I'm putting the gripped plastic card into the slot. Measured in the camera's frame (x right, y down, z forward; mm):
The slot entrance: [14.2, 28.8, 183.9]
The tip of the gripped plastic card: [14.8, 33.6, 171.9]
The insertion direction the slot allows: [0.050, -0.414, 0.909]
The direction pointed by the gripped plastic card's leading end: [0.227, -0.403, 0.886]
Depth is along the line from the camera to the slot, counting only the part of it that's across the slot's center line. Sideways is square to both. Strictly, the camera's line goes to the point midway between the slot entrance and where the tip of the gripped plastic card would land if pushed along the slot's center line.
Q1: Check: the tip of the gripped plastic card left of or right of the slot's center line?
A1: right
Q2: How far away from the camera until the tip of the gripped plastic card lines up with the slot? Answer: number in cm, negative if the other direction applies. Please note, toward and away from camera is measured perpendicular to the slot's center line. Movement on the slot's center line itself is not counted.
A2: 0.05
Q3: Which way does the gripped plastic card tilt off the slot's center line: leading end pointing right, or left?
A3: right
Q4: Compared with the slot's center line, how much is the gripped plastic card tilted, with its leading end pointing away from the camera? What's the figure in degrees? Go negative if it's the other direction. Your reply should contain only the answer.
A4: 1
